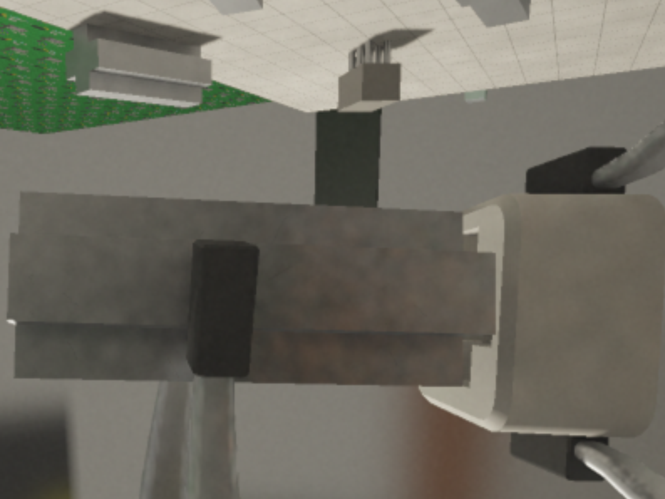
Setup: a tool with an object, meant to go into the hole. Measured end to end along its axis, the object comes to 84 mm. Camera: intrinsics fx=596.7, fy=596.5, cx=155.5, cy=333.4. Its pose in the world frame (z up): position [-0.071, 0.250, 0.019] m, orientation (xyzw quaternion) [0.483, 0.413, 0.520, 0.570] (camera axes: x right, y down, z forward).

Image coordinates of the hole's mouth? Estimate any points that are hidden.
(459, 308)

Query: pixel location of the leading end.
(441, 302)

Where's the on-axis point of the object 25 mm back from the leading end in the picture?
(321, 298)

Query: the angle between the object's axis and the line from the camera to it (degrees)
60

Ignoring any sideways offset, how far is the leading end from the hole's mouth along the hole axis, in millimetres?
11 mm

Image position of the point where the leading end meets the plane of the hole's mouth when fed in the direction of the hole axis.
(498, 303)

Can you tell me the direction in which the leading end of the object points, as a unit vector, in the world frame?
[0.20, 0.98, 0.07]

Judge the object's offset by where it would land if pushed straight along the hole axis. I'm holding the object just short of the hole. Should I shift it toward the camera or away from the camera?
I should shift it away from the camera.

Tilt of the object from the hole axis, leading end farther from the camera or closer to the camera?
Farther

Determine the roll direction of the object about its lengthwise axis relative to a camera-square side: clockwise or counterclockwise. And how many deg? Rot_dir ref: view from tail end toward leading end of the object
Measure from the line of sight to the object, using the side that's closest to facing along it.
6° counterclockwise

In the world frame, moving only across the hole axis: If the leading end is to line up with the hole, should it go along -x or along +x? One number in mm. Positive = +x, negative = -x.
+20

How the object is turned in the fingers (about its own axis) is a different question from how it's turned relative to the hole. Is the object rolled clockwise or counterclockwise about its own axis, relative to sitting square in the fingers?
Counterclockwise

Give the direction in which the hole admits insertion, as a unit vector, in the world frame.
[0.00, 1.00, 0.04]

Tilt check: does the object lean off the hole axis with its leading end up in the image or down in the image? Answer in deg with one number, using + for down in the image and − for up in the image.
0

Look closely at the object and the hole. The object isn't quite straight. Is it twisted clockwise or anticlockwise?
anticlockwise

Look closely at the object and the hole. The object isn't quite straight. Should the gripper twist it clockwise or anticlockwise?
clockwise

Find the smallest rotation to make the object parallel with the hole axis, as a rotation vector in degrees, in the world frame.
[-2, 0, 11]
